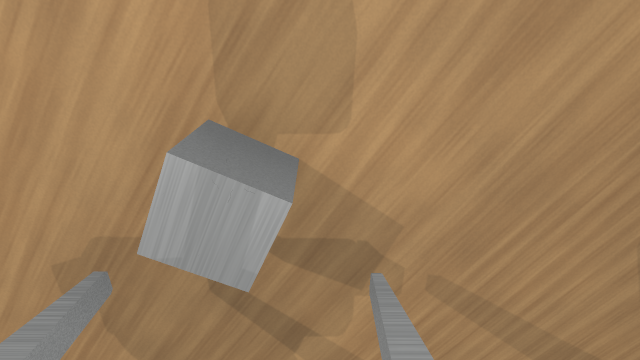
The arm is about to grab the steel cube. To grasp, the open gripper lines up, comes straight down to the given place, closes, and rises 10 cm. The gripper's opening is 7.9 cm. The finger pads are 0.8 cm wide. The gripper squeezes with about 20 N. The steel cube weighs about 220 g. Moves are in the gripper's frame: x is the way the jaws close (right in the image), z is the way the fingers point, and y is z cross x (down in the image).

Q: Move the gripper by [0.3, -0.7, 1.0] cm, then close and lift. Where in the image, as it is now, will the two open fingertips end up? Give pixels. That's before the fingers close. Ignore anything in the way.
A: [132, 240] and [376, 242]

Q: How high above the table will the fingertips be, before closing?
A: 1.1 cm

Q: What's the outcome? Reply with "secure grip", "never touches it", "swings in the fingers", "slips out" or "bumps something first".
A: slips out

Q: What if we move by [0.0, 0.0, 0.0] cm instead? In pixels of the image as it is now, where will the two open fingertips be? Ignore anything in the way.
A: [108, 280] and [368, 281]

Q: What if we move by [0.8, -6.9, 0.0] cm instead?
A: [67, 31] and [430, 36]

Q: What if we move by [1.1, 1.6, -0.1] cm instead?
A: [155, 321] and [401, 322]
